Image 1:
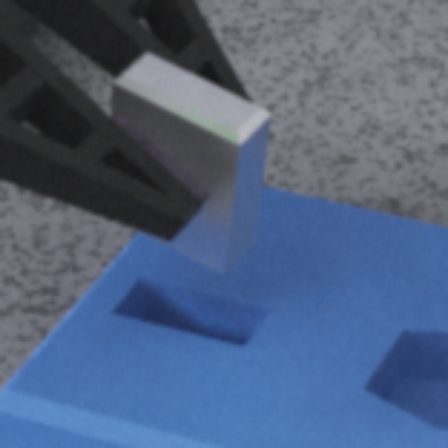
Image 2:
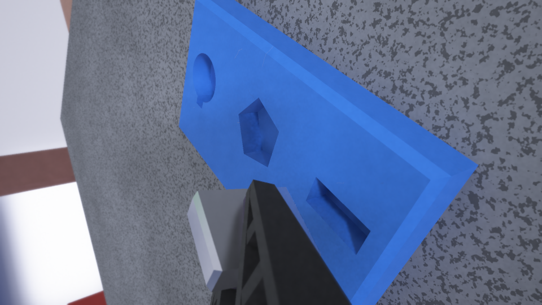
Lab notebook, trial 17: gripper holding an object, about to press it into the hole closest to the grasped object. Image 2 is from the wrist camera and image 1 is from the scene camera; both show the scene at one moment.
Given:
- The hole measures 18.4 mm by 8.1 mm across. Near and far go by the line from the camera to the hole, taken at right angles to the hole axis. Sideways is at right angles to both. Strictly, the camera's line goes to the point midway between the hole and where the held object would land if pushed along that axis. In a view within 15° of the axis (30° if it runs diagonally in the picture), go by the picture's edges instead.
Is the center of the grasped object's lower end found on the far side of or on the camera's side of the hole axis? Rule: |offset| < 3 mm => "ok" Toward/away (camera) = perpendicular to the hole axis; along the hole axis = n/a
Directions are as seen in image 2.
ok
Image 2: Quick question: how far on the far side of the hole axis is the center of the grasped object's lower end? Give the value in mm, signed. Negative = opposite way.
-1
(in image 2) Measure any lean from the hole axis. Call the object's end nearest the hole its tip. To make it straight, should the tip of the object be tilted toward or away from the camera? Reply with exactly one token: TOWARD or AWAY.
AWAY
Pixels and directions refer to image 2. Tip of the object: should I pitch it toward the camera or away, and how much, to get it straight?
Away, 2°
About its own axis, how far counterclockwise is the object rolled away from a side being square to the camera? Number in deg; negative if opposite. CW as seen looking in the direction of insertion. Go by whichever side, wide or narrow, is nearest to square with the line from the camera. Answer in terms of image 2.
+33
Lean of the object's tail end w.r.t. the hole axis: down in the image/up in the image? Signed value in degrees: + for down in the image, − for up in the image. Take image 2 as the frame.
-12
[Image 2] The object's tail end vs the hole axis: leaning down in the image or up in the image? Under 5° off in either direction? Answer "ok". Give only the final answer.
Up
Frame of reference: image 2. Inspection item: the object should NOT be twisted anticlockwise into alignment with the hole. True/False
False
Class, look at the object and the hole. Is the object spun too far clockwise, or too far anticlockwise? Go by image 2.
clockwise
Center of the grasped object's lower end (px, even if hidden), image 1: (179, 234)
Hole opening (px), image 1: (191, 311)
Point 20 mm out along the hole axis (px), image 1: (180, 174)
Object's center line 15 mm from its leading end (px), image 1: (187, 139)
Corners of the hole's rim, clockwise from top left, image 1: (140, 277), (272, 310), (244, 346), (110, 313)
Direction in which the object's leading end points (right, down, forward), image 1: [-0.10, 0.63, 0.77]
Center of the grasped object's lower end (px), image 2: (299, 227)
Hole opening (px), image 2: (335, 214)
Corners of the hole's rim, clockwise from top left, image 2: (315, 176), (370, 231), (356, 255), (305, 200)
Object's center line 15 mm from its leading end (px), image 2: (234, 235)
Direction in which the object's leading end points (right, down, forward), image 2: [0.86, 0.01, 0.51]
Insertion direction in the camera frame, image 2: [0.79, -0.16, 0.59]
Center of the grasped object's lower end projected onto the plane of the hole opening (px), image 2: (337, 212)
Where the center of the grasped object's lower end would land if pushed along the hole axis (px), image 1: (185, 314)
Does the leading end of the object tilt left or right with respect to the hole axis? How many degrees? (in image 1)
7° left
